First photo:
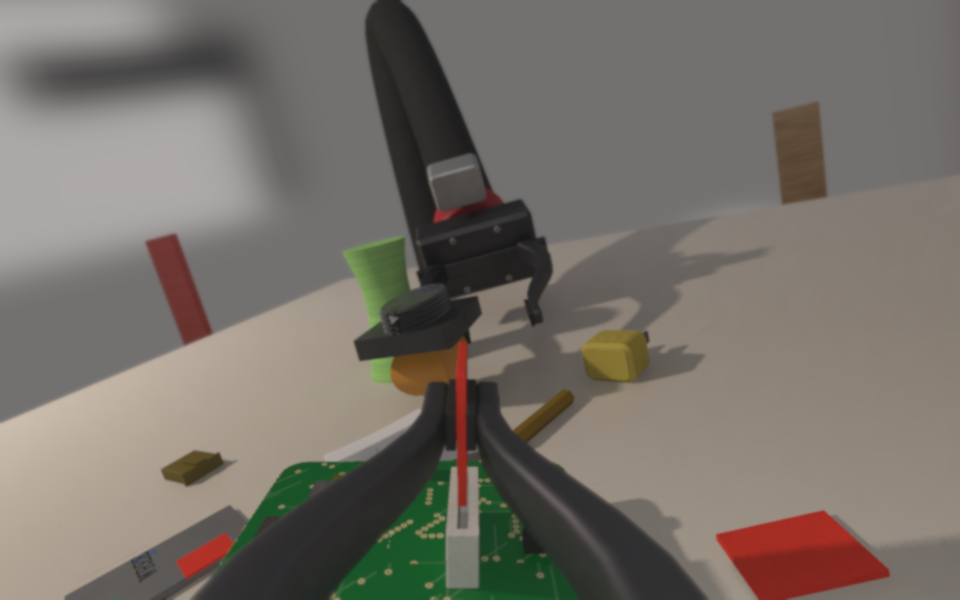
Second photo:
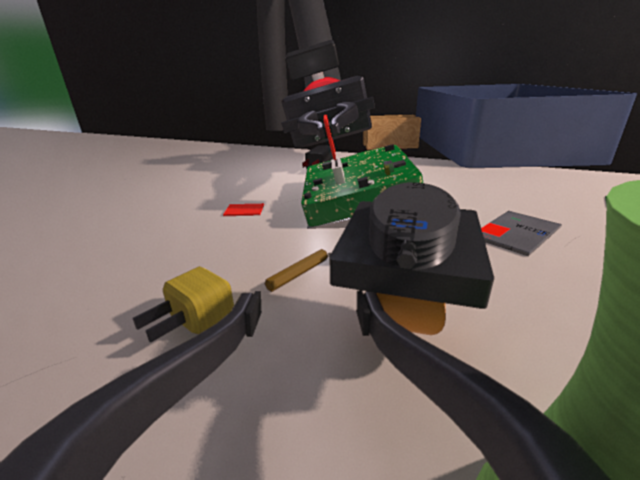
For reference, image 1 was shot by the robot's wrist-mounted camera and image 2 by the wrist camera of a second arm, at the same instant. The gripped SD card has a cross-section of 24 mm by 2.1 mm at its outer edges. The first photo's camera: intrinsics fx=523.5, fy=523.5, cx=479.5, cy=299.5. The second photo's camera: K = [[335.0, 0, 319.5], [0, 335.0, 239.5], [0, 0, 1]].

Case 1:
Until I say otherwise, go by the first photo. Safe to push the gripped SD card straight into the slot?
Yes. It's lined up and straight, so guide it straight in.
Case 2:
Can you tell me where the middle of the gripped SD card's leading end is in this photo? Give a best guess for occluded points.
(463, 478)
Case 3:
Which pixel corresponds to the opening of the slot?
(463, 497)
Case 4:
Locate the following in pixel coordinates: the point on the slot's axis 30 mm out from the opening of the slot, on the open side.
(462, 386)
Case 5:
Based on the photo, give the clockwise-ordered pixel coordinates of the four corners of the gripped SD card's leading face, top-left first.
(460, 454), (468, 453), (466, 507), (457, 507)
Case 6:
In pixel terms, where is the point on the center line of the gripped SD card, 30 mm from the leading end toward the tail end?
(462, 365)
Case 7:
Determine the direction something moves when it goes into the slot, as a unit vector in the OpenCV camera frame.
[0.00, 0.98, 0.22]
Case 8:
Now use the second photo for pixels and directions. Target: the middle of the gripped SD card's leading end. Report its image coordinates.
(334, 156)
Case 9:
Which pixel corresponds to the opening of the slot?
(336, 163)
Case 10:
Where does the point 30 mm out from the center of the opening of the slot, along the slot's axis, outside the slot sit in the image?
(327, 126)
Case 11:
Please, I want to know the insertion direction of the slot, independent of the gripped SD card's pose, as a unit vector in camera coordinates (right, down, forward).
[0.26, 0.86, 0.44]
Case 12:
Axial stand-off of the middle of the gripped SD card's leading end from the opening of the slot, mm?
5 mm
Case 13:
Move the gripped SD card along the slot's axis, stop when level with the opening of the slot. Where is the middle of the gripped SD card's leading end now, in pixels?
(336, 163)
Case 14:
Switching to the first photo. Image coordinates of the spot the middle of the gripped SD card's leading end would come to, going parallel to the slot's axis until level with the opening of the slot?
(463, 497)
